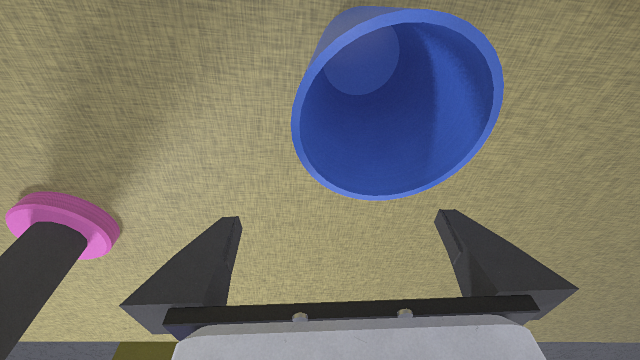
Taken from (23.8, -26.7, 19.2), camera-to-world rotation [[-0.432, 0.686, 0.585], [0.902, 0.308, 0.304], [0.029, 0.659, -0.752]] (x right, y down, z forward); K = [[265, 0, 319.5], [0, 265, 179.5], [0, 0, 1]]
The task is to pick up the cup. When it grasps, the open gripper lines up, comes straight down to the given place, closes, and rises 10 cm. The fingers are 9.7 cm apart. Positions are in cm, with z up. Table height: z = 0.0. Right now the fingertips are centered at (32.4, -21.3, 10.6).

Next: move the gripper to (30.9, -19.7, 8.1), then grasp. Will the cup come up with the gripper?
No.
